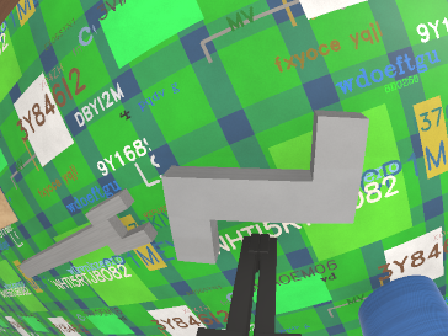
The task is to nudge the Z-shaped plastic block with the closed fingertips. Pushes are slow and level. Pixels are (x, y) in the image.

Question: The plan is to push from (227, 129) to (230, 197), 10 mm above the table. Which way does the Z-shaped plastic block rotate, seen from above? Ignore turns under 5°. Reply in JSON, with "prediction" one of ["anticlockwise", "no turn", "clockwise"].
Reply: {"prediction": "anticlockwise"}
